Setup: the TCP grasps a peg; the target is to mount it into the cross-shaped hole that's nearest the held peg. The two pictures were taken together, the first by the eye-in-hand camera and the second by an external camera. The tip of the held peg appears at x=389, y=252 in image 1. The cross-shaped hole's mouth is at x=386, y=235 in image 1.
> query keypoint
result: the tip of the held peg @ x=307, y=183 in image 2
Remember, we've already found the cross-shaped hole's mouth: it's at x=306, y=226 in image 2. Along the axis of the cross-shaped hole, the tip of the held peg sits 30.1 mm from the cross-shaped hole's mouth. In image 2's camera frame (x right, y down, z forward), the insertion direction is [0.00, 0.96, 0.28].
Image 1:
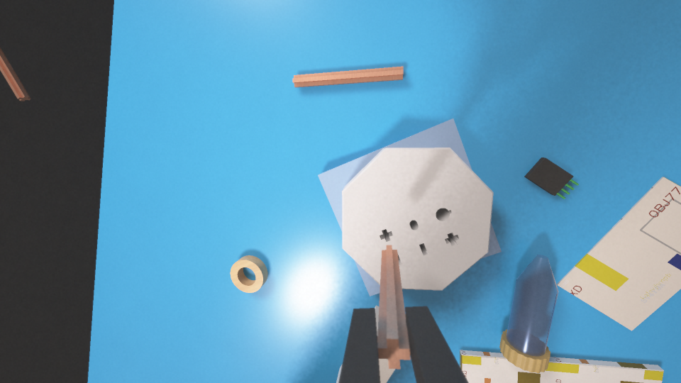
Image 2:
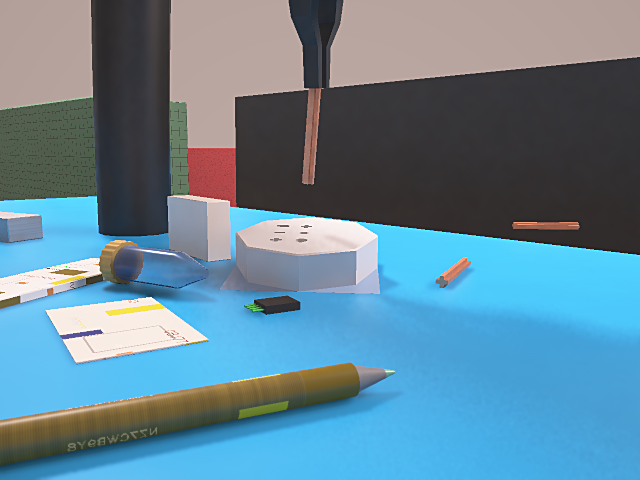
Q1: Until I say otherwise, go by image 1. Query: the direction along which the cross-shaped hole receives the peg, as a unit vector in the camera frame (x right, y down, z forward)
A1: [0.09, -0.15, 0.98]
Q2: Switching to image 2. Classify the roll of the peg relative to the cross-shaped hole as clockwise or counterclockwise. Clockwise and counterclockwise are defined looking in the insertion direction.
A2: Clockwise
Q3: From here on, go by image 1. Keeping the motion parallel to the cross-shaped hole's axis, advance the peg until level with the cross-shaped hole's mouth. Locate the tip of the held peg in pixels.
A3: x=385, y=233
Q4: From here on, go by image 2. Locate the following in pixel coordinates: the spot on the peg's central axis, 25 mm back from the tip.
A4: x=310, y=146
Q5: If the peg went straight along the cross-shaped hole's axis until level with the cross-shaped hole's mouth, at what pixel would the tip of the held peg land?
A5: x=308, y=226
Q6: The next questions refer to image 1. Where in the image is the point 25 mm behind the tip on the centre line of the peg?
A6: x=390, y=272
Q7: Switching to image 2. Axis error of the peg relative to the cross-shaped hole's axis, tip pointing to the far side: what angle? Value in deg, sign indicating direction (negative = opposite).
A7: -3
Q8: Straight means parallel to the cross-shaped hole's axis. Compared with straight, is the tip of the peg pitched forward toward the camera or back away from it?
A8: The tip is pitched forward toward the camera.
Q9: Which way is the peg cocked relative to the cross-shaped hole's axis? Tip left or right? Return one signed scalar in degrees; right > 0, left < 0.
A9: -4
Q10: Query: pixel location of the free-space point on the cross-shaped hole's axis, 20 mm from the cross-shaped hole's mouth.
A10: x=306, y=198
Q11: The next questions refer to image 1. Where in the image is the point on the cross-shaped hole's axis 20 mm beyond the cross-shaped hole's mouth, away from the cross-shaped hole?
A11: x=389, y=247
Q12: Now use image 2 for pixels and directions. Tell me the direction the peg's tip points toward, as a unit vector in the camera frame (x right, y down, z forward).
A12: [-0.08, 0.97, 0.23]
